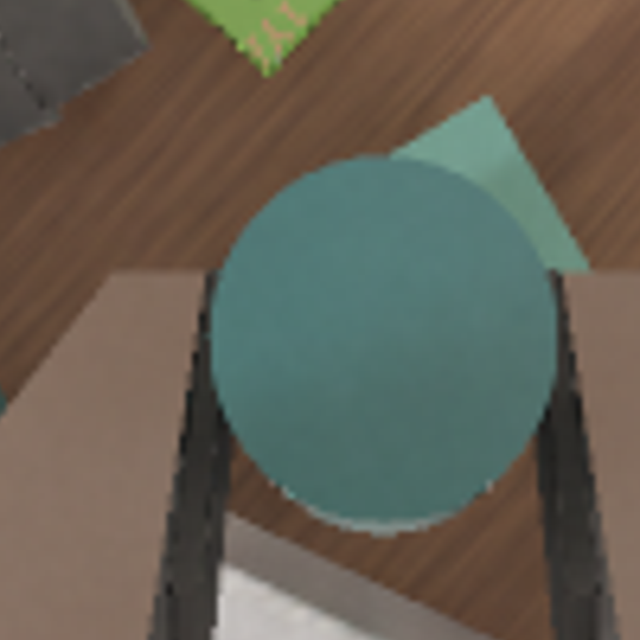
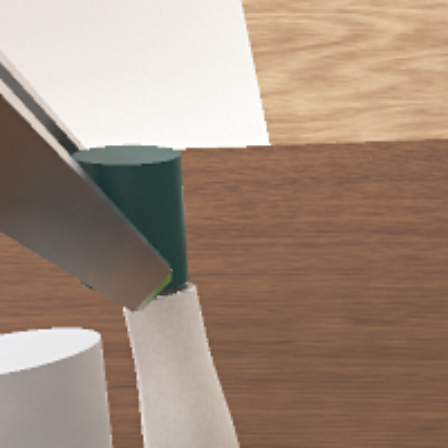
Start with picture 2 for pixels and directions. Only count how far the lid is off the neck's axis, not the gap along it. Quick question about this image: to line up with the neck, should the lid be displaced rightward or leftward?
It should be displaced rightward.

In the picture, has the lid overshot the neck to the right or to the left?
It has overshot to the left.

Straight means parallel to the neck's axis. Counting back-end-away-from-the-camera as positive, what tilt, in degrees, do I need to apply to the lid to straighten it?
3 degrees

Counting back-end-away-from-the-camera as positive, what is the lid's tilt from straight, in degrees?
-3 degrees

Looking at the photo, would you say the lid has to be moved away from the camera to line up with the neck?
No

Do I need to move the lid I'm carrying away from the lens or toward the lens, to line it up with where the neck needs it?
I need to move it toward the lens.

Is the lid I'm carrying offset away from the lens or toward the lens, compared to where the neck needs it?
It's offset away from the lens.

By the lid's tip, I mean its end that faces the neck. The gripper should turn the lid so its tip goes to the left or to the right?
So the tip goes to the right.
